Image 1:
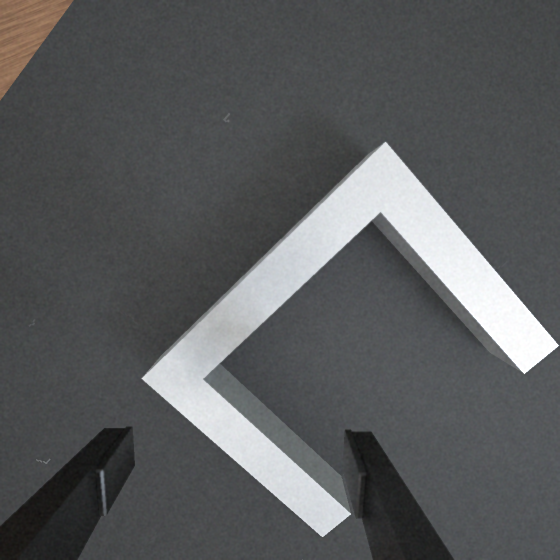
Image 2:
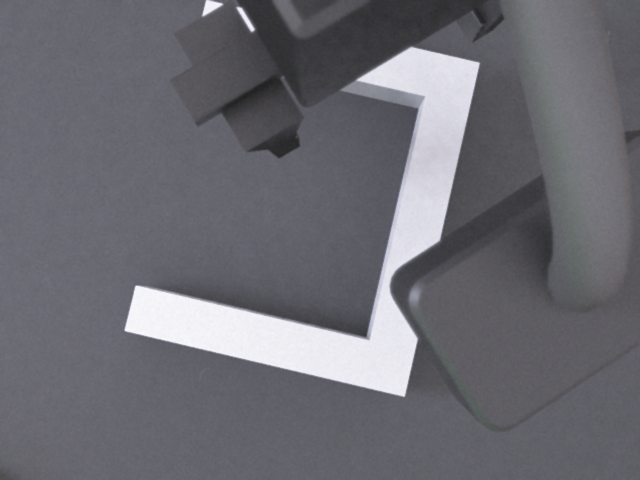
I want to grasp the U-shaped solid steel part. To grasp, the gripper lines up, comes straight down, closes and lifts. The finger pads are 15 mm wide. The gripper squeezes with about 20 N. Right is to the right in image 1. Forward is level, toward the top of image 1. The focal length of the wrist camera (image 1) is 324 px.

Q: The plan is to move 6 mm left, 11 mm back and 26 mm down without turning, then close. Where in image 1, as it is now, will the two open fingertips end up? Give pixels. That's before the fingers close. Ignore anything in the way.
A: [148, 426] and [315, 429]

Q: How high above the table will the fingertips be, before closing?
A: 20 mm

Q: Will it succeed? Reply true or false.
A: false

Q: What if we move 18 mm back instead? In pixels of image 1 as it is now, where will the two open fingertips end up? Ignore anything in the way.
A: [138, 493] and [341, 495]
